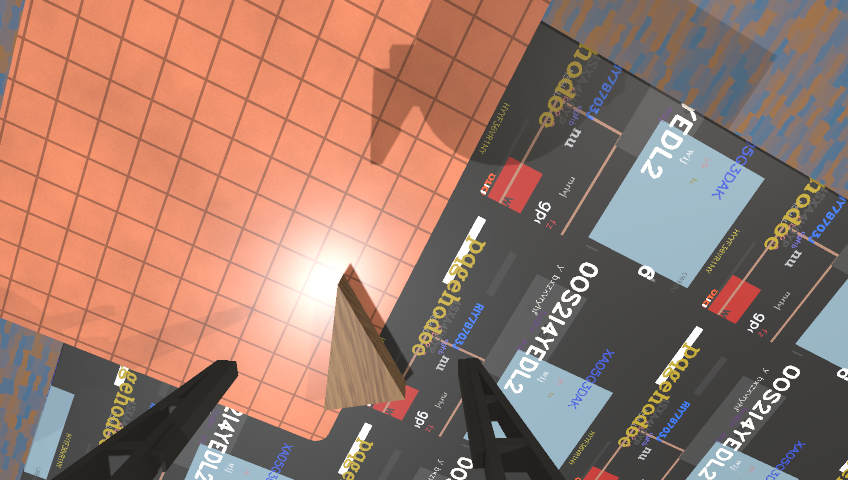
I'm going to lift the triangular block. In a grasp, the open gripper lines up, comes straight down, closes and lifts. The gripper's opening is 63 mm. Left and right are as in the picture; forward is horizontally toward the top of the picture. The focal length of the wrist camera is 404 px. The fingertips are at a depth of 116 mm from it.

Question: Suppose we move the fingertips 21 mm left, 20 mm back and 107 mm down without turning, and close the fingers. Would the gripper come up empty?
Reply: No.
